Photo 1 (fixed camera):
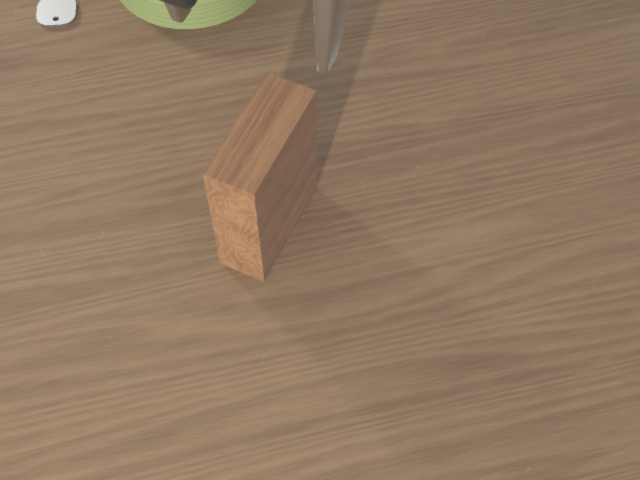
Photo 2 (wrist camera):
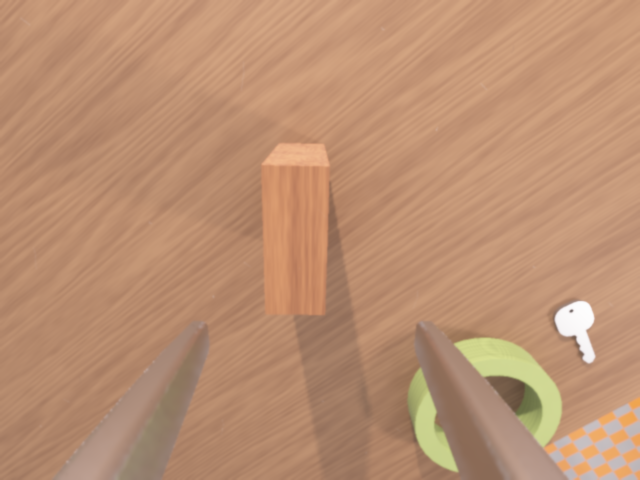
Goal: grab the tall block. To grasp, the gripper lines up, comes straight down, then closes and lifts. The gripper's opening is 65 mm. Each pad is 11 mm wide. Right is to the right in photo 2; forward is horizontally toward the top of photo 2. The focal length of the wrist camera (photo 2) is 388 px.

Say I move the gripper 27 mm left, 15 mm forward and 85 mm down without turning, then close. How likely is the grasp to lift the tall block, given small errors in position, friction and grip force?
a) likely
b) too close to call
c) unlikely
b

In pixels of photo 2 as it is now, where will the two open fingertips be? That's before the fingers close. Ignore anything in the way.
(194, 215) and (322, 216)

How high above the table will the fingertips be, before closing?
46 mm

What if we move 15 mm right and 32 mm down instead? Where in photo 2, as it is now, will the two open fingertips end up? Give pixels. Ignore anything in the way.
(267, 288) and (432, 288)
